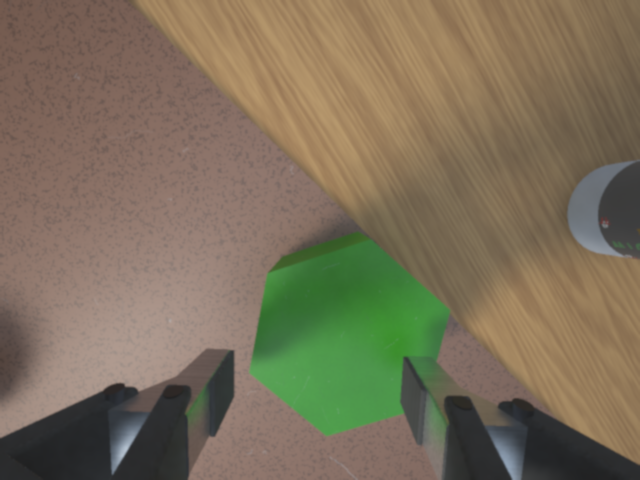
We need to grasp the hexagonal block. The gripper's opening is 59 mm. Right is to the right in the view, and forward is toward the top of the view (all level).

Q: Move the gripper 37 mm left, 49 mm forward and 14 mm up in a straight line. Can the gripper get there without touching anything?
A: Yes.
